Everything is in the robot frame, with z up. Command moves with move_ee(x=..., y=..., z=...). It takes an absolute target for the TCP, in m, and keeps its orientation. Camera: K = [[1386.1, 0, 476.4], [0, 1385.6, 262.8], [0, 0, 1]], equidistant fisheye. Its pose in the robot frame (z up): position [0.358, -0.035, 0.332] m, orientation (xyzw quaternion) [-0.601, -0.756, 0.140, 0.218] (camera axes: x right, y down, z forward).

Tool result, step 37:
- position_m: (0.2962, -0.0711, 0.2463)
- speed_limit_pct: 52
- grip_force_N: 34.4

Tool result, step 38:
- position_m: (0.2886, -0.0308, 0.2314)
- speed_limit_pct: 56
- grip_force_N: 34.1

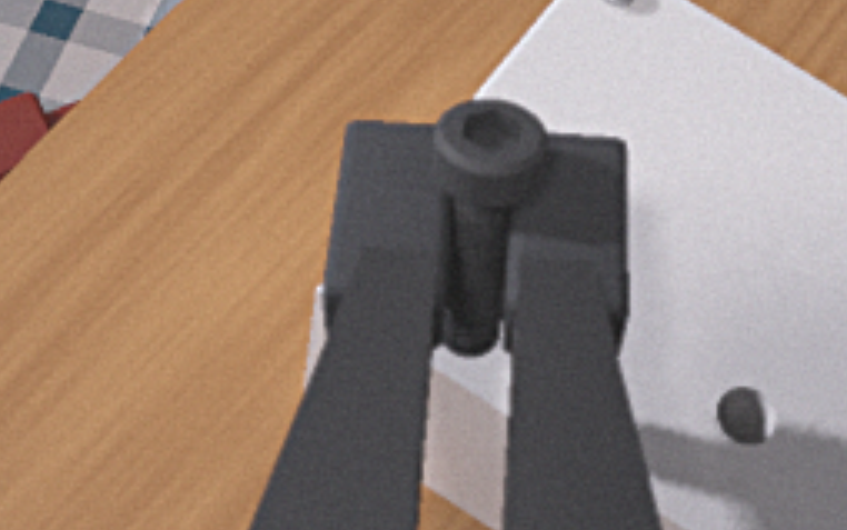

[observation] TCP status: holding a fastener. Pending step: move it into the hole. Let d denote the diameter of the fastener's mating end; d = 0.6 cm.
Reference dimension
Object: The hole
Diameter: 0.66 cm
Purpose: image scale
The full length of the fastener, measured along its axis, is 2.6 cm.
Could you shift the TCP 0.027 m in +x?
move_ee(x=0.3156, y=-0.0308, z=0.2314)
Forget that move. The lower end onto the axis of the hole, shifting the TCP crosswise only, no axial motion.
move_ee(x=0.2853, y=-0.0003, z=0.2314)
